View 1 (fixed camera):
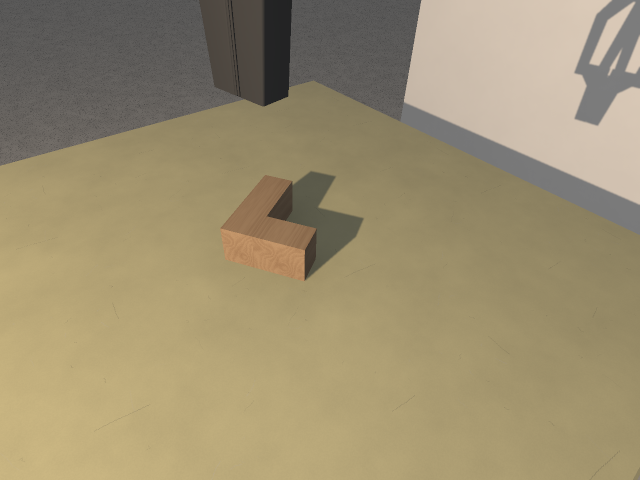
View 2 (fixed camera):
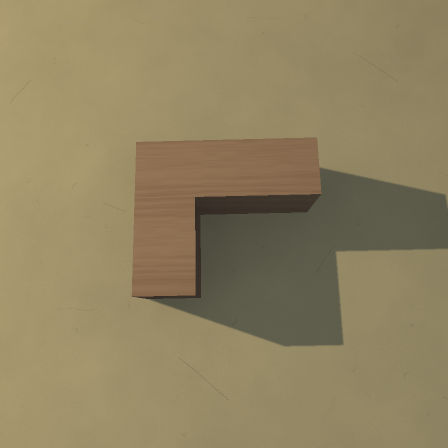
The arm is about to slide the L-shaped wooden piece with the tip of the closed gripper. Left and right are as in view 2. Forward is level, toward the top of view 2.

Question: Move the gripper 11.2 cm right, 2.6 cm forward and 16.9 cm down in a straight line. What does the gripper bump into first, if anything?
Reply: The L-shaped wooden piece
